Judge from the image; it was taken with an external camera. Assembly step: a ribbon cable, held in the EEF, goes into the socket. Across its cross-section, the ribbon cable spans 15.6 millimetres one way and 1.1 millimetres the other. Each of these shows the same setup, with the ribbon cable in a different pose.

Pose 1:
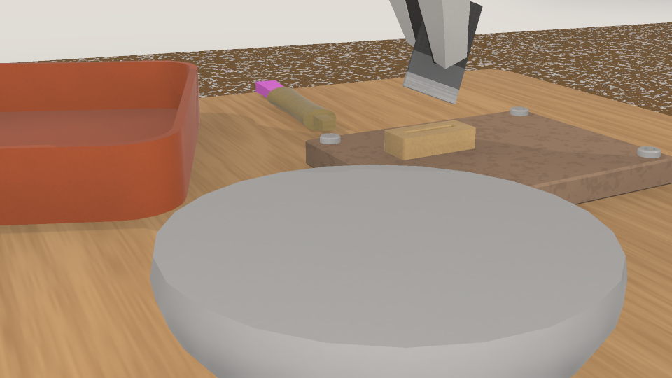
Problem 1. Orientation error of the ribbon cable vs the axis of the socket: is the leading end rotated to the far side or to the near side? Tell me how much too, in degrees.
near side, 24 degrees
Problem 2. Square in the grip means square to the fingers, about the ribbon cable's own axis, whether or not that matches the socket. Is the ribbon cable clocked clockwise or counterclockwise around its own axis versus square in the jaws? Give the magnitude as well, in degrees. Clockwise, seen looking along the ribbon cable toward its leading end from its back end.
clockwise, 22 degrees
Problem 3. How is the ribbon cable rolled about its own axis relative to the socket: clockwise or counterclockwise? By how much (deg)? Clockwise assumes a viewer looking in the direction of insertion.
clockwise, 15 degrees
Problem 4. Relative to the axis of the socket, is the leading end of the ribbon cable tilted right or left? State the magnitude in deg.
left, 13 degrees
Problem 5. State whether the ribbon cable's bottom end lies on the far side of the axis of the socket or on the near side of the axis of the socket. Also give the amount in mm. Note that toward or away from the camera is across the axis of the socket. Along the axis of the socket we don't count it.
near side, 13 mm
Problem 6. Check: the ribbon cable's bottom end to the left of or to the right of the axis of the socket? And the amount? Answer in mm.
left, 1 mm
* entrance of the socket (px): [430, 128]

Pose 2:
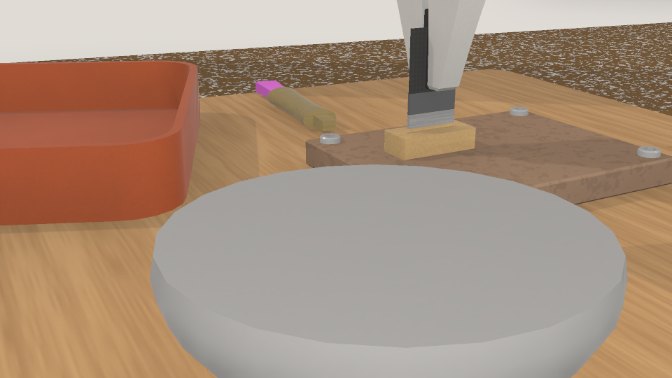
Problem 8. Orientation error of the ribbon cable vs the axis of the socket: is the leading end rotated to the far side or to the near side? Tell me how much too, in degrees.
0 degrees
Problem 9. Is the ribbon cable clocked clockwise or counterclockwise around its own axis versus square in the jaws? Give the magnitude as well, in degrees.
0 degrees
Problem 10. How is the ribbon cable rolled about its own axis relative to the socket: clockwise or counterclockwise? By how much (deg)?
0 degrees
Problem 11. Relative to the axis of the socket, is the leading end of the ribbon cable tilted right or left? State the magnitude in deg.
0 degrees
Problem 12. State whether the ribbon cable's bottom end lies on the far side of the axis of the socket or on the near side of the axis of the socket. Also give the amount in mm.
0 mm
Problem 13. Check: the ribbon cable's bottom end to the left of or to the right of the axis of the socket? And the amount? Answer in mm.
0 mm
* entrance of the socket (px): [430, 128]

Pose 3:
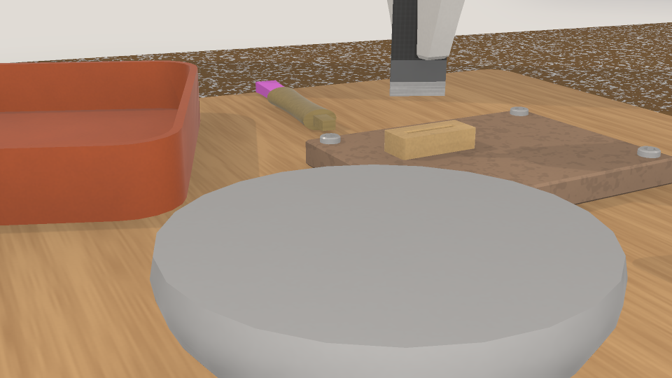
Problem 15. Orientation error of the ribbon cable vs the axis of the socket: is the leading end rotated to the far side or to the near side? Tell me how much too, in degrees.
near side, 1 degree
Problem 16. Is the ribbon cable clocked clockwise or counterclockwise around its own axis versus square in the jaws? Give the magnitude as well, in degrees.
clockwise, 22 degrees
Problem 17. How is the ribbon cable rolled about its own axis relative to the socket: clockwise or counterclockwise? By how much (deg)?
clockwise, 22 degrees
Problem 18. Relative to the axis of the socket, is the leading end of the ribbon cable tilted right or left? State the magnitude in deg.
left, 1 degree
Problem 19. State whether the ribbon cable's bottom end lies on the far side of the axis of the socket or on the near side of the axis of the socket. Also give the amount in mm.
near side, 4 mm
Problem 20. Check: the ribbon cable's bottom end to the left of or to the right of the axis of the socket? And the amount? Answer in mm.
left, 4 mm
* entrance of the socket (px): [430, 128]

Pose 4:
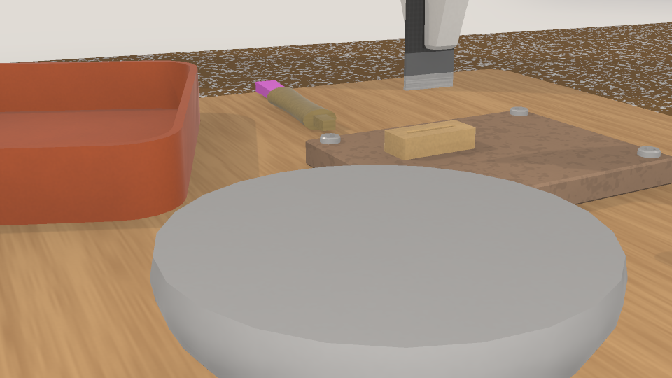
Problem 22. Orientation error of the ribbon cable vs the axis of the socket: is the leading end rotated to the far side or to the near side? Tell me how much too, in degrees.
near side, 3 degrees
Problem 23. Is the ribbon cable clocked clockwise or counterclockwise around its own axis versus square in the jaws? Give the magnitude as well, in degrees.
0 degrees
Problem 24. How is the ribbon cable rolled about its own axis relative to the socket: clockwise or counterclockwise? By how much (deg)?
clockwise, 1 degree
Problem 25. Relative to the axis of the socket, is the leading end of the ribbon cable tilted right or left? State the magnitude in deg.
right, 1 degree
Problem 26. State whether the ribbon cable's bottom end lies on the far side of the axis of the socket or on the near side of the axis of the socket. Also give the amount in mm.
near side, 6 mm
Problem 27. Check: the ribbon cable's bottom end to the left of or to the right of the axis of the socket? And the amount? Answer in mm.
left, 1 mm
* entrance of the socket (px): [430, 128]

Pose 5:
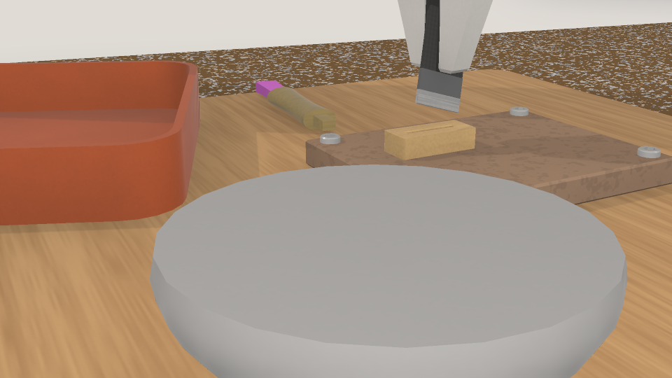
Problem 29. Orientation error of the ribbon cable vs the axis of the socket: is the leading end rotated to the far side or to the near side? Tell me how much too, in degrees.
near side, 21 degrees
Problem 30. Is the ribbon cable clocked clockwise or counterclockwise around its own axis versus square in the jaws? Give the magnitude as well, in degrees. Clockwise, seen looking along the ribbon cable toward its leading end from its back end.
clockwise, 6 degrees
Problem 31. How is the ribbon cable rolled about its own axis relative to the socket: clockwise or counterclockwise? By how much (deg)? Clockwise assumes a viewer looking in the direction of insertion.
counterclockwise, 4 degrees
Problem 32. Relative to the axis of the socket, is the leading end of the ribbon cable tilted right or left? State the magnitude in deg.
left, 5 degrees
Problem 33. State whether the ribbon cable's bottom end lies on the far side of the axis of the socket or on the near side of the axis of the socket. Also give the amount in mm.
0 mm
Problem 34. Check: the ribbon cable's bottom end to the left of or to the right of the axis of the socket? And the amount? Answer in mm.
right, 2 mm
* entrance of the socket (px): [430, 128]

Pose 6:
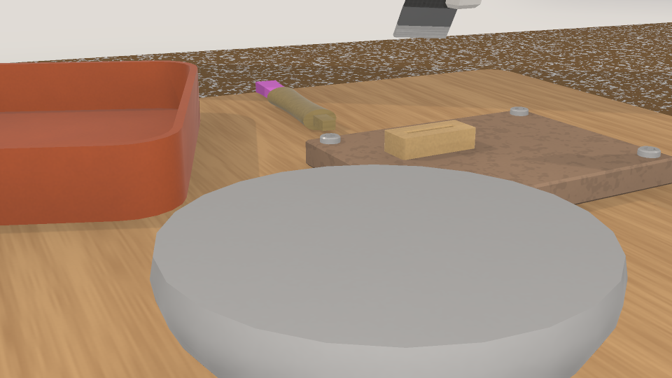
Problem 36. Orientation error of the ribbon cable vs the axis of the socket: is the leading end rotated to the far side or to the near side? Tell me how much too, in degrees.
far side, 27 degrees
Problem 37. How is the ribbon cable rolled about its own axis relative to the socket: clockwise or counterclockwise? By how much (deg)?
clockwise, 11 degrees
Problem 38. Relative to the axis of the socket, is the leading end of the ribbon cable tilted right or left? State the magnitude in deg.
left, 16 degrees
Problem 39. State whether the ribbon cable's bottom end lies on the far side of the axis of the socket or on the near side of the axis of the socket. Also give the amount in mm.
near side, 3 mm
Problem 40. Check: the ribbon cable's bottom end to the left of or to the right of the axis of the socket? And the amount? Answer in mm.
left, 4 mm
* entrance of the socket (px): [430, 128]

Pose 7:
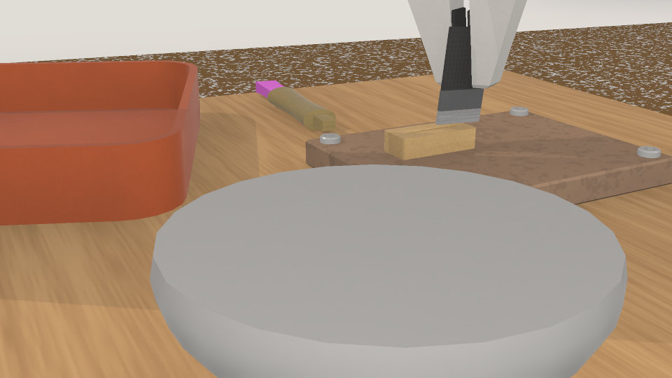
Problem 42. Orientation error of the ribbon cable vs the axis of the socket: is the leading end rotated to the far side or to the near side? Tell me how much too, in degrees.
0 degrees
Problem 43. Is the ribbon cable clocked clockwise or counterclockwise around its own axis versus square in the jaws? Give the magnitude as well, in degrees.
clockwise, 23 degrees
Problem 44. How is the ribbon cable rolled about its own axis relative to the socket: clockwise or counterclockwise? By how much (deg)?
counterclockwise, 3 degrees
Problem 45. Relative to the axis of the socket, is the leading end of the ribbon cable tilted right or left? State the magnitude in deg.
left, 5 degrees
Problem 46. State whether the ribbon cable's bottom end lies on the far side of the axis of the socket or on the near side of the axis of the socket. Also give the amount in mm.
far side, 6 mm
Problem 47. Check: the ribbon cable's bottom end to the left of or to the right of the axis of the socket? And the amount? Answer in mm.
right, 8 mm
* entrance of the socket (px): [430, 128]

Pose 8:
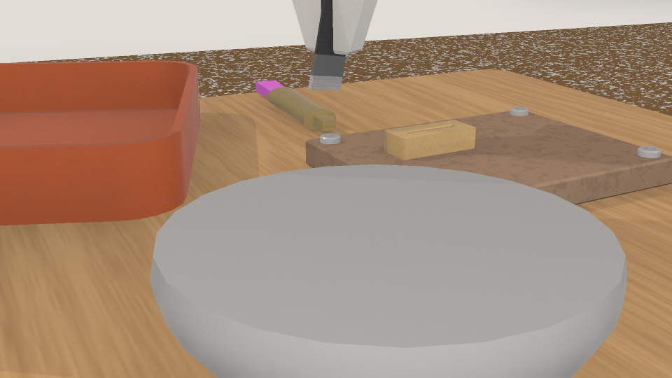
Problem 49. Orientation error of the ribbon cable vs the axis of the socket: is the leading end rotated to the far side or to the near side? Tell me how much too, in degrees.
near side, 7 degrees
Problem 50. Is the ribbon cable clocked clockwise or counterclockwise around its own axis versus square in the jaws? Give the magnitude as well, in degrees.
0 degrees
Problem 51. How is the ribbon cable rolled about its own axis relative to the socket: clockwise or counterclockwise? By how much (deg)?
counterclockwise, 28 degrees
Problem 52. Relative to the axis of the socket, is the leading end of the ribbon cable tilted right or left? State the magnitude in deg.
left, 9 degrees
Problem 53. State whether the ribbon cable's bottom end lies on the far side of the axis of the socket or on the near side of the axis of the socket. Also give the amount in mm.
far side, 4 mm
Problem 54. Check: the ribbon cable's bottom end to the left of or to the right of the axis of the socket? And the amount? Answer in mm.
left, 31 mm
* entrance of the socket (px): [430, 128]
